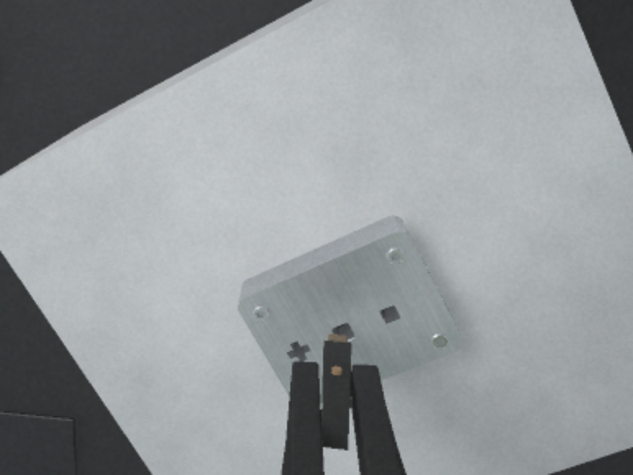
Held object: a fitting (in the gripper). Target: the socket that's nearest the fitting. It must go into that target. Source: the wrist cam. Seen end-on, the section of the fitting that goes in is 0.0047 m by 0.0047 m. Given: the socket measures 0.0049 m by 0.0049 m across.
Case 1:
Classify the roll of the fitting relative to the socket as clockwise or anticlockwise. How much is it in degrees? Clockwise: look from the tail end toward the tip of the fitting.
clockwise, 28 deg
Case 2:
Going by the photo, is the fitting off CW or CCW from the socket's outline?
It's off 28° CW.
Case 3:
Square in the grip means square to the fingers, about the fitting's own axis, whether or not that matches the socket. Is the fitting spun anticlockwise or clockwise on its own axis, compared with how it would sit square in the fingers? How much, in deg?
0 deg
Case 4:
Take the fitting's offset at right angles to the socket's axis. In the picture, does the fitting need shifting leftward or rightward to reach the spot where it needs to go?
It needs shifting rightward.
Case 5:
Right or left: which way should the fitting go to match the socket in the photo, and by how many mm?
Right, 2 mm
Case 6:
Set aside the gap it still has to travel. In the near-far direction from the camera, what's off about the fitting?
It's too near the camera.
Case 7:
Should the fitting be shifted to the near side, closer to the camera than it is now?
No
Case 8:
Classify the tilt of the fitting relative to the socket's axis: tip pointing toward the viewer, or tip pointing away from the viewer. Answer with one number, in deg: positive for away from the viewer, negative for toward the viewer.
10
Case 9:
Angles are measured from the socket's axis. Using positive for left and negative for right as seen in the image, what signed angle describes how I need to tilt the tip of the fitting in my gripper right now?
4°
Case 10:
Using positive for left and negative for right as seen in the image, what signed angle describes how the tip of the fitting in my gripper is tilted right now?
-4°
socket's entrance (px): (343, 333)
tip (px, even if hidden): (337, 342)
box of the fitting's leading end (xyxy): [328, 333, 346, 351]
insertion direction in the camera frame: [0.09, -0.25, 0.96]
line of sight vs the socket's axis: 35 deg
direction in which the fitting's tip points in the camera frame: [0.17, -0.10, 0.98]
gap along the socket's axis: 0.009 m
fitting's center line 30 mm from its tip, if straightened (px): (347, 437)
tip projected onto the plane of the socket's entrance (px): (335, 321)
